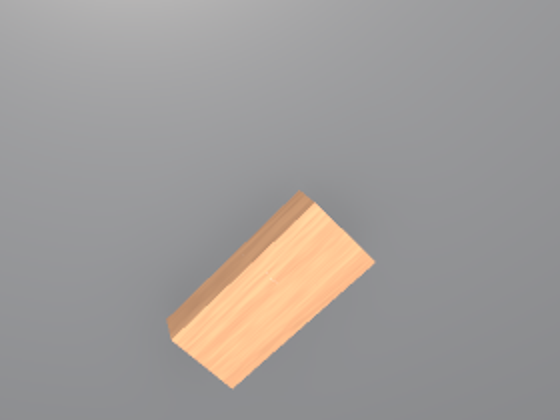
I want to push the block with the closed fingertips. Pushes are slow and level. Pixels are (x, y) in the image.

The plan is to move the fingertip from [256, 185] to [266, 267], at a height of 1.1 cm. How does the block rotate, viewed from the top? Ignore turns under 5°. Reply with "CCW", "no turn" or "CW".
CW
